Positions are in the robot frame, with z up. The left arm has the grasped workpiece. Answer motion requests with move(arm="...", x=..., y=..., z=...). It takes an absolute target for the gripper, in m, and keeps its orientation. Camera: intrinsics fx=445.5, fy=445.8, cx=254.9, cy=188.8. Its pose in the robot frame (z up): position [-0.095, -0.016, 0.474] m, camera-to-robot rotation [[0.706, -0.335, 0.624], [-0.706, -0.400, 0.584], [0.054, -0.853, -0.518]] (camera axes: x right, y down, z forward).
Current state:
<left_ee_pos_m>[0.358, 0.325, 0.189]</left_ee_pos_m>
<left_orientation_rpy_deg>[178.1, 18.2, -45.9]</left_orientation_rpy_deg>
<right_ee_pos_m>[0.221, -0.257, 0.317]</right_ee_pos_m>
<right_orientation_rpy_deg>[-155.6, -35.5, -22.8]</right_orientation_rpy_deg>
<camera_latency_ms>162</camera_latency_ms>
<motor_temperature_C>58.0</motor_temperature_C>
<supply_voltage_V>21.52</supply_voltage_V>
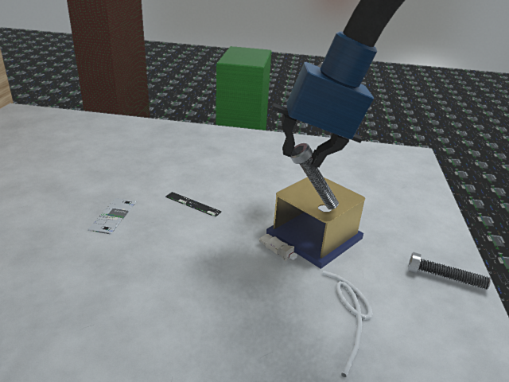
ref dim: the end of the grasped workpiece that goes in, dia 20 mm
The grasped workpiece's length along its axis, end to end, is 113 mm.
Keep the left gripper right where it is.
move(arm="left", x=0.358, y=0.325, z=0.189)
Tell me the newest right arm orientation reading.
[-155.6, -35.5, -22.8]
